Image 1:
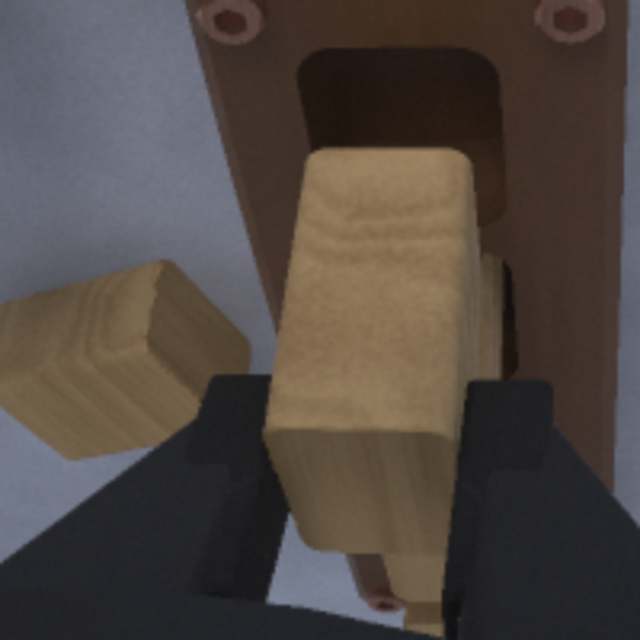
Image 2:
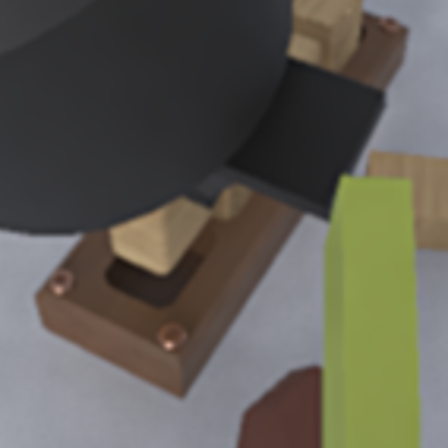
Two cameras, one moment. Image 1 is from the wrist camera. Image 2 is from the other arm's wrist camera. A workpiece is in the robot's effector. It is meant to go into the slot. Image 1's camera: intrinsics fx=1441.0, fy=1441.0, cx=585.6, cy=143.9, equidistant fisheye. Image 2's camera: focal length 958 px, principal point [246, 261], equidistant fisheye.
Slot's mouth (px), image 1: [405, 144]
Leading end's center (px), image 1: [398, 225]
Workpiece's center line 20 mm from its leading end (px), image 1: [381, 396]
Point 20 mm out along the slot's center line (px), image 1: [389, 301]
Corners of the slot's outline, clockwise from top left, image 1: [289, 47], [497, 46], [509, 228], [327, 228]
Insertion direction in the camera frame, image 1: [0.00, -0.74, 0.67]
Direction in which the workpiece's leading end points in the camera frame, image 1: [0.00, -0.74, 0.67]
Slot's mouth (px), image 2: [160, 257]
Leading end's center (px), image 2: [162, 229]
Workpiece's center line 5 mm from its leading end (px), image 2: [161, 216]
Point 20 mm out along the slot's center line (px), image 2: [156, 206]
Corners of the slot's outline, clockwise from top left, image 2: [155, 204], [223, 234], [166, 314], [97, 280]
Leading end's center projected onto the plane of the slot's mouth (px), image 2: [164, 253]
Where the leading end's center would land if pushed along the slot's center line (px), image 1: [406, 154]
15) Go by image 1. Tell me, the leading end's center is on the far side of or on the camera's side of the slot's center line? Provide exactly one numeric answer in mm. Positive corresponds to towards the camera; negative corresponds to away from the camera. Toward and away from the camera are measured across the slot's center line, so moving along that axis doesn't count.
-2
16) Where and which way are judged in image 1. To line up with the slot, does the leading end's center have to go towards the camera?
Yes
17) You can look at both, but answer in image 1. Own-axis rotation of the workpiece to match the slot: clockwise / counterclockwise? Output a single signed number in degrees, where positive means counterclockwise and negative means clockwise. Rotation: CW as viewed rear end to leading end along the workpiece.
0.0
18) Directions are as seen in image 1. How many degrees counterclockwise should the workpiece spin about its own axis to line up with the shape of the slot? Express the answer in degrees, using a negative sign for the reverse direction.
0.0
